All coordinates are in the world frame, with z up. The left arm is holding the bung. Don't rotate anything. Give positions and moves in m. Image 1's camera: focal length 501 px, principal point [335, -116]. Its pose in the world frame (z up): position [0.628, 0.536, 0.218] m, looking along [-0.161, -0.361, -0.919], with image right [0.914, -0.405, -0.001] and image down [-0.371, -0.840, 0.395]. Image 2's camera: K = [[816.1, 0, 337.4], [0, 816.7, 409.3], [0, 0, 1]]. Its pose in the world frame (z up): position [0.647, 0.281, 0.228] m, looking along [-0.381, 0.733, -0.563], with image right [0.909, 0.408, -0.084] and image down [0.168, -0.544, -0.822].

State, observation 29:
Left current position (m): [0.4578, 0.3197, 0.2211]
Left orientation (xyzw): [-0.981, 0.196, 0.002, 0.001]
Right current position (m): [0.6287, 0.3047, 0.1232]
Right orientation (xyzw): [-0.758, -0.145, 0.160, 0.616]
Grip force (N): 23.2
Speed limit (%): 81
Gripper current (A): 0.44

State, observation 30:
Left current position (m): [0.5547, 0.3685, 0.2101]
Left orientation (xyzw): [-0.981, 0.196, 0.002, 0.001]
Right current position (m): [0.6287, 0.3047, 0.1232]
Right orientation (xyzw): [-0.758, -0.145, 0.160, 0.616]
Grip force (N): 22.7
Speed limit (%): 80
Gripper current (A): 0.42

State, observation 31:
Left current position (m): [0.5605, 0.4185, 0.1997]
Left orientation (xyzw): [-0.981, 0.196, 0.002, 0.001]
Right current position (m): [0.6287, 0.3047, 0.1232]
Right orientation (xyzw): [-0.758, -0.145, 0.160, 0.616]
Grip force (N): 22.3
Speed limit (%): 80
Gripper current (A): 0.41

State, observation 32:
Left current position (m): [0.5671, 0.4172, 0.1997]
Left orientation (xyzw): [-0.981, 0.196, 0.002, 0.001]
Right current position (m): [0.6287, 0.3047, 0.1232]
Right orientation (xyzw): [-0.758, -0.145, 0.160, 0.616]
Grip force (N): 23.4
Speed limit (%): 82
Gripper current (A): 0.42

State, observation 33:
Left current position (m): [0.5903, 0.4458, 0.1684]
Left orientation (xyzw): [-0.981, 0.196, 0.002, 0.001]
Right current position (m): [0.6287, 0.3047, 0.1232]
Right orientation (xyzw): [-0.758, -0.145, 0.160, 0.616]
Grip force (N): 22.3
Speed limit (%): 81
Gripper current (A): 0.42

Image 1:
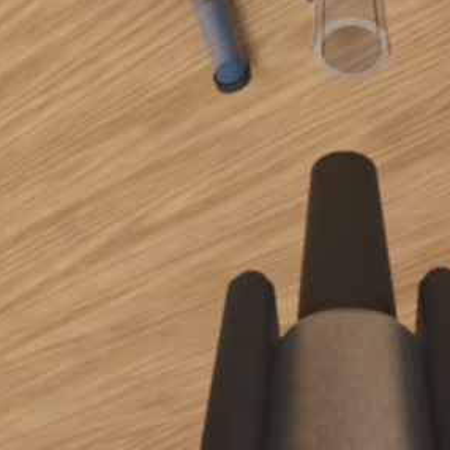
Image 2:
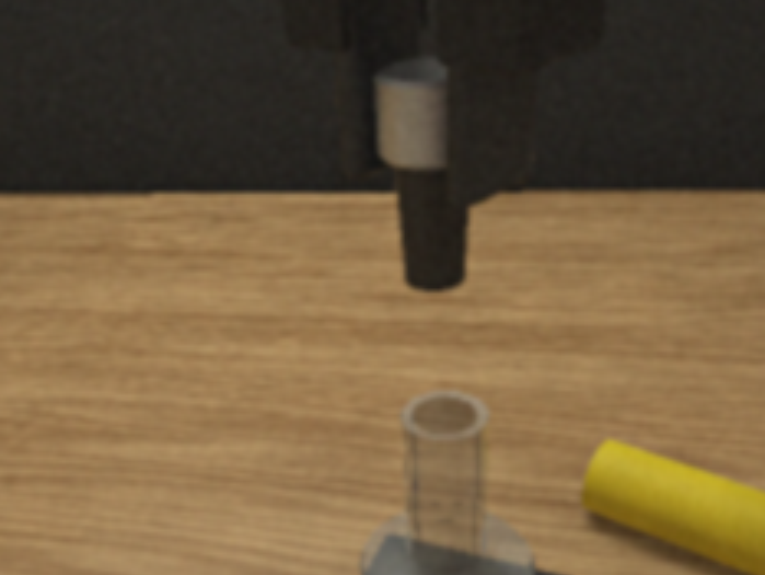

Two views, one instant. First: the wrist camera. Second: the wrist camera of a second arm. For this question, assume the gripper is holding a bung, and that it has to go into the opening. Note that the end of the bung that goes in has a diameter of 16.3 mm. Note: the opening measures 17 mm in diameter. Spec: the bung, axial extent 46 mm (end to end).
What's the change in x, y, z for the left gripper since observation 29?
[0.1325, 0.1261, -0.0527]
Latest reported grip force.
22.3 N
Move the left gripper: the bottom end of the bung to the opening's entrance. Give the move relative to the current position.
[0.0024, -0.0011, -0.0375]
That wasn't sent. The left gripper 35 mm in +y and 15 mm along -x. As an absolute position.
[0.5753, 0.4808, 0.1684]
